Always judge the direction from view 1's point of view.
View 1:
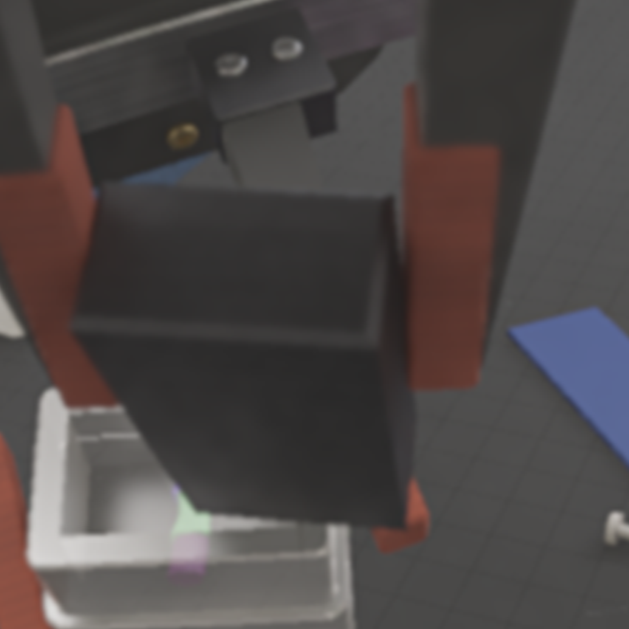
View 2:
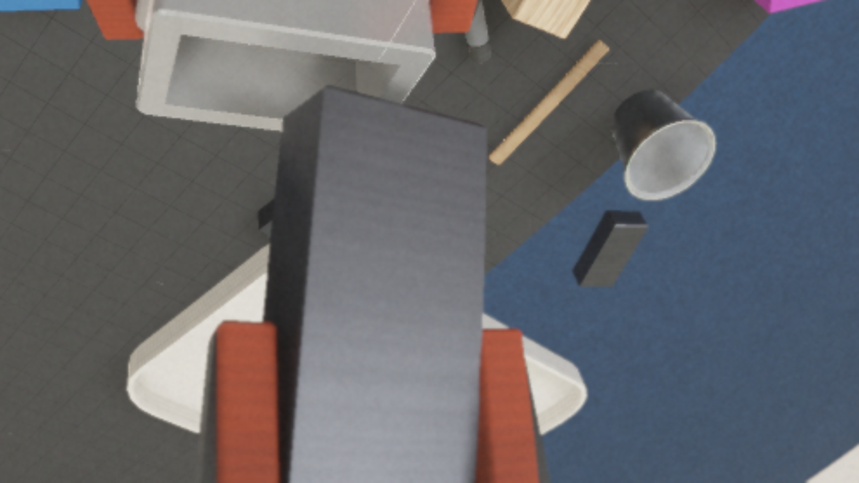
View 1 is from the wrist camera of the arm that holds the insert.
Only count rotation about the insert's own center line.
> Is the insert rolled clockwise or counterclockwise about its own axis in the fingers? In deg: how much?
9° clockwise
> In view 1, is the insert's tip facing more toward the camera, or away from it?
Away
